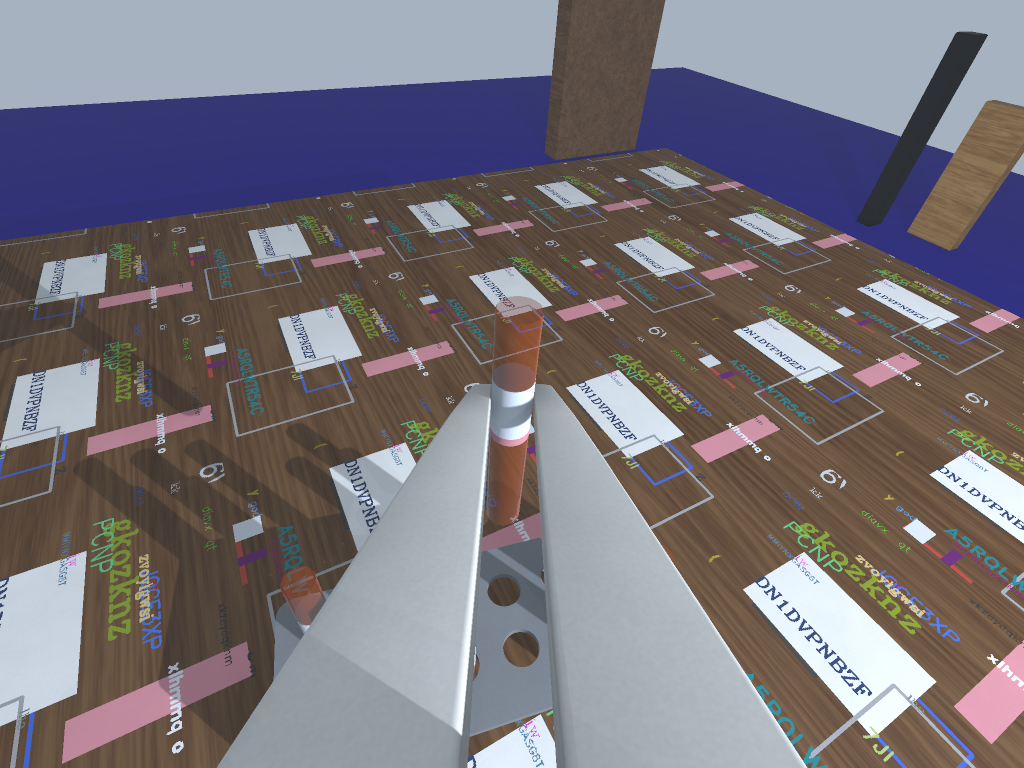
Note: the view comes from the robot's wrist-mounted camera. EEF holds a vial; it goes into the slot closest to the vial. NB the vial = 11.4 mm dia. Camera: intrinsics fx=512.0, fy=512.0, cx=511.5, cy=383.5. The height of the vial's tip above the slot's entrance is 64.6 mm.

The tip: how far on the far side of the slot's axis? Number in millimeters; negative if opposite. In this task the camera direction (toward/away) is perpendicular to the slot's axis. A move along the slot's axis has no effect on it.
-3.8
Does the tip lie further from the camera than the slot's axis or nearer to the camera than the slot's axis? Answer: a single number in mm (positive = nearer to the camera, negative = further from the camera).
3.8
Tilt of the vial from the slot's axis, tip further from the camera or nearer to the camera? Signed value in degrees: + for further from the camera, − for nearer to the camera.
1
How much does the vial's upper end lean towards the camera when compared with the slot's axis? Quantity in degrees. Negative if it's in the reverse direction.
1
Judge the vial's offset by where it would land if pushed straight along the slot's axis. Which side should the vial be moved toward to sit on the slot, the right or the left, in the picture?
right
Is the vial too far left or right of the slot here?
left
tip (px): [502, 512]
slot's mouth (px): [503, 589]
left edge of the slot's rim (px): [487, 588]
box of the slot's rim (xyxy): [487, 574, 520, 606]
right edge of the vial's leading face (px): [517, 513]
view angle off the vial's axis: 32 degrees
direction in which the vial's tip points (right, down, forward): [-0.06, 0.72, 0.69]
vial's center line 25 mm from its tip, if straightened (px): [506, 466]
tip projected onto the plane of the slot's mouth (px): [496, 597]
